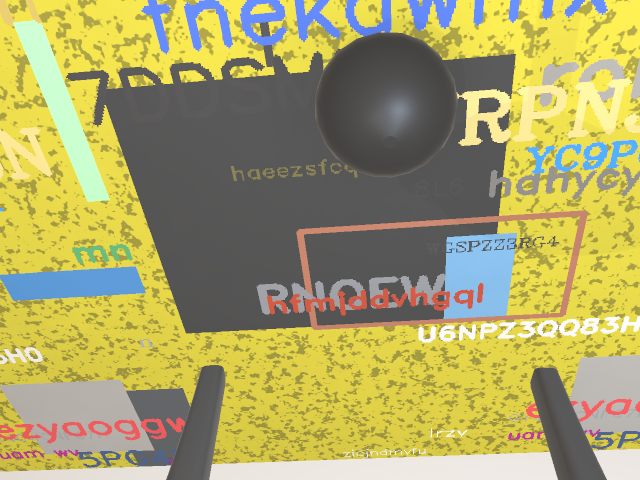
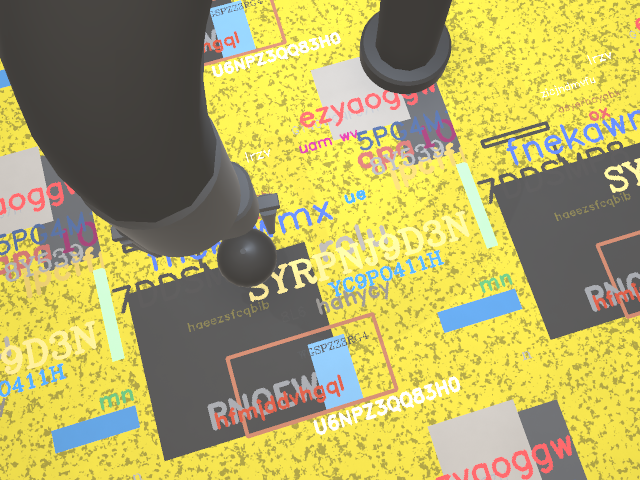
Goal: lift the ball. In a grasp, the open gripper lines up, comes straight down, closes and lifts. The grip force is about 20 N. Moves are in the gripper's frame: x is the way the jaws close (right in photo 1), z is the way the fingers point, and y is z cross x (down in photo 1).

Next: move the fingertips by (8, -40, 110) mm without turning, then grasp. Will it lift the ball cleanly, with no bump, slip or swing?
No

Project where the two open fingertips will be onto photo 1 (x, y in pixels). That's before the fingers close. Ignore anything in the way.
(281, 36) and (499, 35)

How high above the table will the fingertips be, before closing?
35 mm
